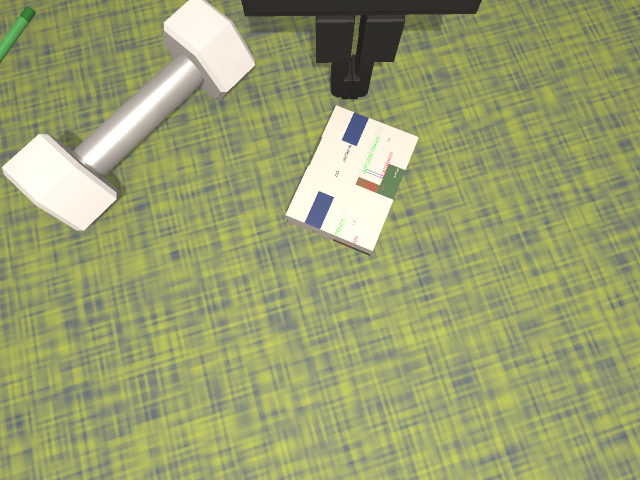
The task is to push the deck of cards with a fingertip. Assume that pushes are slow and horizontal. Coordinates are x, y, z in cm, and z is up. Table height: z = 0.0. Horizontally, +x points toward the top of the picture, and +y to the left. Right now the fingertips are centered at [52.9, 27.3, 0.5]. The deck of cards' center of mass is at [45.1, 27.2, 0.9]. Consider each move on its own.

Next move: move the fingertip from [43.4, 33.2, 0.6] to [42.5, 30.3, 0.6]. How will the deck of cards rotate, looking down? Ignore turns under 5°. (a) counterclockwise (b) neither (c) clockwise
a

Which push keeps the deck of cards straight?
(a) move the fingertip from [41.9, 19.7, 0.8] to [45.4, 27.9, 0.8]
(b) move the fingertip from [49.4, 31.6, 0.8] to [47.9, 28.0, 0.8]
(a)

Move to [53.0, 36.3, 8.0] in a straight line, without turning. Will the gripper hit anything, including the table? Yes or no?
No

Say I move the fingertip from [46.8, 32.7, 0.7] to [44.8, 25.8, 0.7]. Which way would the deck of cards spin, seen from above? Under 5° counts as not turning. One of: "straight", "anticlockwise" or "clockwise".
straight

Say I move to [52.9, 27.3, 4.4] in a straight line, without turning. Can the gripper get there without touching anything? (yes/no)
yes

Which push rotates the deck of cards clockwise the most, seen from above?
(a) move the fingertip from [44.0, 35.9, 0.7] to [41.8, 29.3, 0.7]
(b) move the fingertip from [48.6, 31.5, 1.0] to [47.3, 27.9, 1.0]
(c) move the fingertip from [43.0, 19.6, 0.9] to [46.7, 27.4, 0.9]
(b)

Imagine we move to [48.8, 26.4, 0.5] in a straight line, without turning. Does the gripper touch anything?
Yes

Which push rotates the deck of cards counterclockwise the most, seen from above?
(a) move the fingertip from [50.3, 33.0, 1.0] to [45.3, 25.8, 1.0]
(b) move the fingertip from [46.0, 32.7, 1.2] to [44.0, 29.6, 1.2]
(b)

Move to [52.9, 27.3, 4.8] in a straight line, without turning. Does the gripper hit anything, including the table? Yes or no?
No
